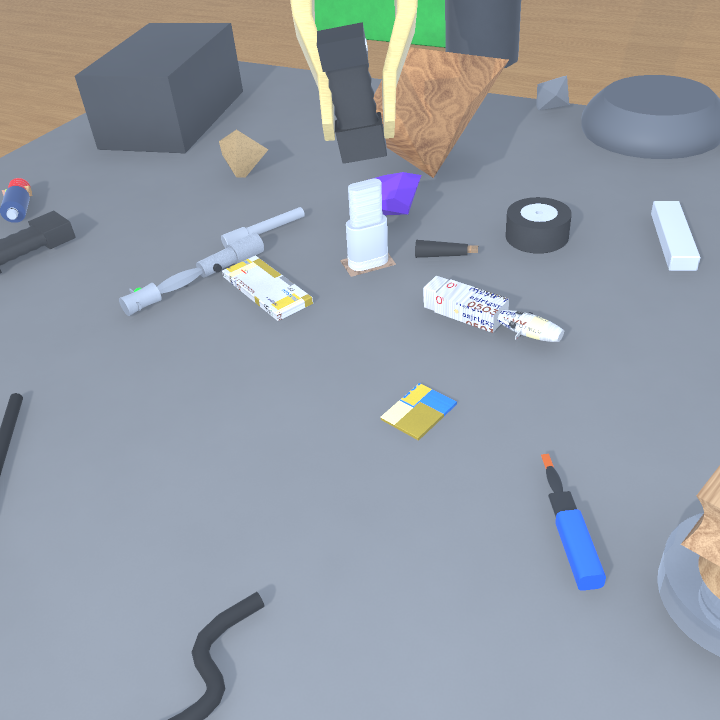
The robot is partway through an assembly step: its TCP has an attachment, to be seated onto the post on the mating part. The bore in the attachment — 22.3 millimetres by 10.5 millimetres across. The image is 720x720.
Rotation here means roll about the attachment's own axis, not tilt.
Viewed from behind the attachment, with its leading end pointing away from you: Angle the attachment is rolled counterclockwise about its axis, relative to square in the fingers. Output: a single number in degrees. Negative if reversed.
0
